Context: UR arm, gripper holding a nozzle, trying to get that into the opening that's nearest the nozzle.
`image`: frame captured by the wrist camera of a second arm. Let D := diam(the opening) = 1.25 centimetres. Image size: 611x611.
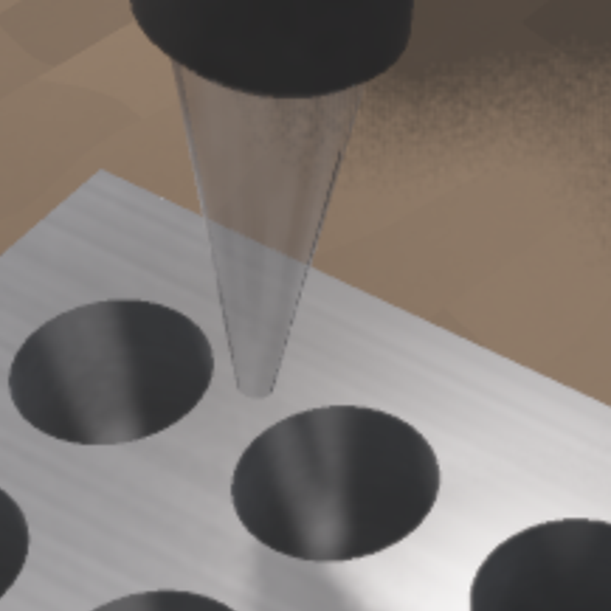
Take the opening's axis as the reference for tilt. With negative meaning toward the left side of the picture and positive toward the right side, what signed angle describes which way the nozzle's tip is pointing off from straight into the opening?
-11°
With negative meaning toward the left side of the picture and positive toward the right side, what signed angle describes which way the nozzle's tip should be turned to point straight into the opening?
+11°
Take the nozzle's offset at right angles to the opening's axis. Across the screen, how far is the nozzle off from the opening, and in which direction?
3.4 mm to the left
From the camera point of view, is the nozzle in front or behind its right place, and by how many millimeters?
Behind, 2.3 mm
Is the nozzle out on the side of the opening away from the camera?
Yes
